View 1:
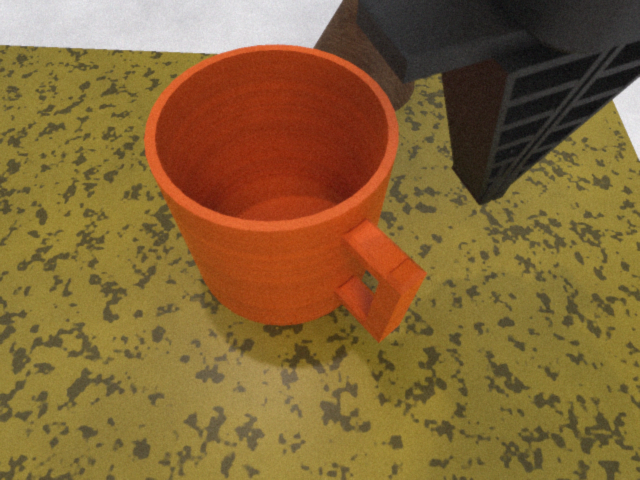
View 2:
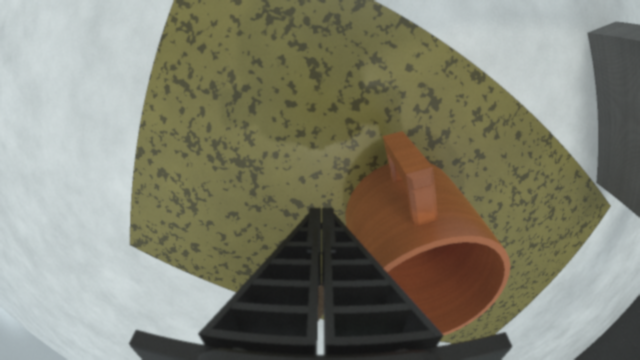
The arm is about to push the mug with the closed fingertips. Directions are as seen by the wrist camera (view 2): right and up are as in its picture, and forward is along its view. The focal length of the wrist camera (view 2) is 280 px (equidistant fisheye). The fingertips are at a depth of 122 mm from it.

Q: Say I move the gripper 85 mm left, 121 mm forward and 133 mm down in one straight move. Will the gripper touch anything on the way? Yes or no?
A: No

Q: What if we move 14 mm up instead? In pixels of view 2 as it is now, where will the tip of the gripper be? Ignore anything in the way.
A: (321, 193)
